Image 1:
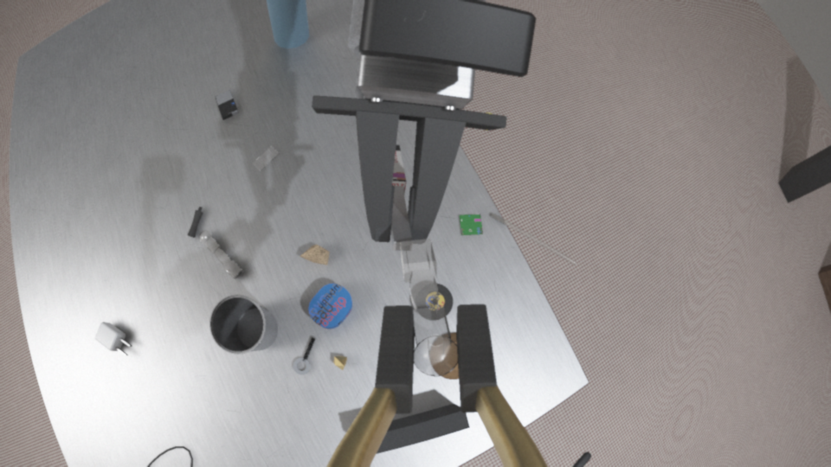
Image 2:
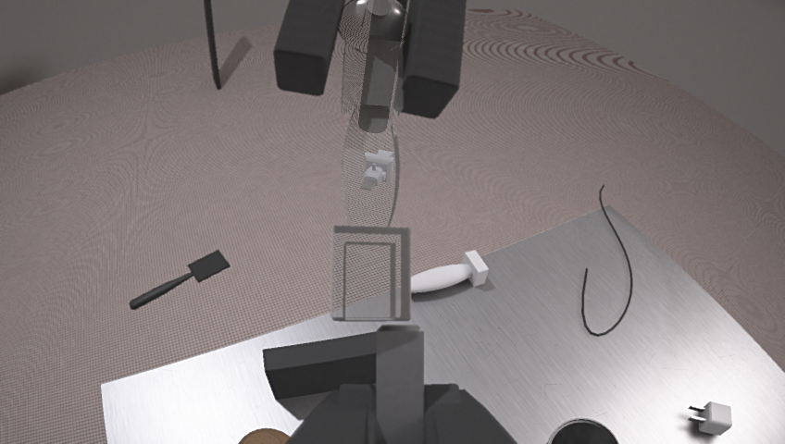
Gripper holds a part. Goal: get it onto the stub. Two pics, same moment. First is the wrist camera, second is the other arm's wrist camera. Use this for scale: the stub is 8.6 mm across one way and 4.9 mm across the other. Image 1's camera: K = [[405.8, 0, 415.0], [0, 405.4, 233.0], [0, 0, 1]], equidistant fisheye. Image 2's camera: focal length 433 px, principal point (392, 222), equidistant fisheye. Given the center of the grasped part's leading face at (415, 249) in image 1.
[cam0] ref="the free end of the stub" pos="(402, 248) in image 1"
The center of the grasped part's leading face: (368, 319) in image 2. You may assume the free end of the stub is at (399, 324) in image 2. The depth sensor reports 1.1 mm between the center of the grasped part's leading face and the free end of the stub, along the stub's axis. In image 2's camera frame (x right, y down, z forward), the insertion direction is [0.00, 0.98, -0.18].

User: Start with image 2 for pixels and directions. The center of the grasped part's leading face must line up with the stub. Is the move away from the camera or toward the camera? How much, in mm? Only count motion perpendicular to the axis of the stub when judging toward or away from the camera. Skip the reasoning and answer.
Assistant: away, 1 mm
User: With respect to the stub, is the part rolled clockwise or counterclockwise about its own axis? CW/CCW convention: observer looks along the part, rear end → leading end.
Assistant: counterclockwise
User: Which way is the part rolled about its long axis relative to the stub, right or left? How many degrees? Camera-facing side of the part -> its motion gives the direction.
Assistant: right, 11°
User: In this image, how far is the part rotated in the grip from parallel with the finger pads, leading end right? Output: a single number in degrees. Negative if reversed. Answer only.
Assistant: 8
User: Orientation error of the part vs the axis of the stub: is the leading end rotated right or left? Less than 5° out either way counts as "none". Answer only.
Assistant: none
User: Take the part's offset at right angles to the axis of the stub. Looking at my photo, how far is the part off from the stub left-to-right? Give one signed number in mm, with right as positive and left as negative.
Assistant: -6 mm
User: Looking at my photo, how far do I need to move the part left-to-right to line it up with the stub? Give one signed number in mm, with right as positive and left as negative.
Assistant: +6 mm
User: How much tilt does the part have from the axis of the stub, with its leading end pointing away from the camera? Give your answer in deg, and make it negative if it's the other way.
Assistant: 1
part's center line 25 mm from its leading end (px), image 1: (422, 284)
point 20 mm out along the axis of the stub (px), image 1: (407, 276)
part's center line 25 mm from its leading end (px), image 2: (369, 187)
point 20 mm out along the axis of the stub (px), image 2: (399, 219)
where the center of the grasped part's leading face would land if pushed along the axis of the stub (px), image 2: (368, 325)
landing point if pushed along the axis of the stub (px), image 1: (415, 247)
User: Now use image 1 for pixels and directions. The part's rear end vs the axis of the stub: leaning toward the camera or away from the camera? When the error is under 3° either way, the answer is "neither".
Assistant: neither
